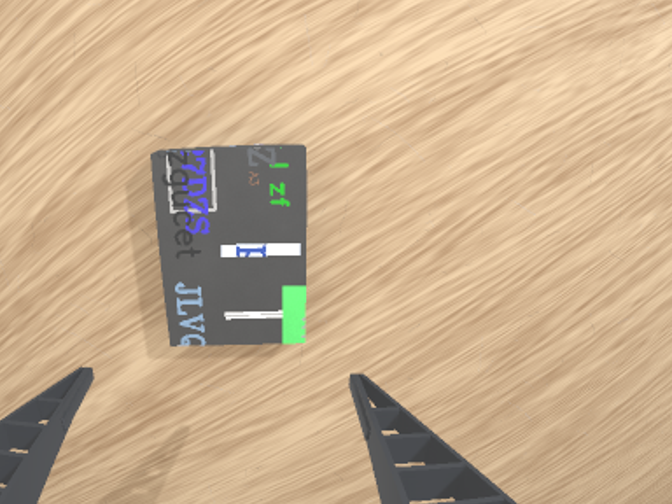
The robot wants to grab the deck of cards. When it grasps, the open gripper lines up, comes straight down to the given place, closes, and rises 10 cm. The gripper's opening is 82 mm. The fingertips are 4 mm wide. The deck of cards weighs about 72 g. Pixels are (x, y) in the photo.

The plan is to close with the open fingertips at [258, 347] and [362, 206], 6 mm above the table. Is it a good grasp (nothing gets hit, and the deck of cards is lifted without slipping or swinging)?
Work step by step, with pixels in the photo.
Way in: clear.
The fingers overlap it by 11 mm from their tips.
They meet a corner or a slope.
That's too steep for friction to hold.
Answer: No
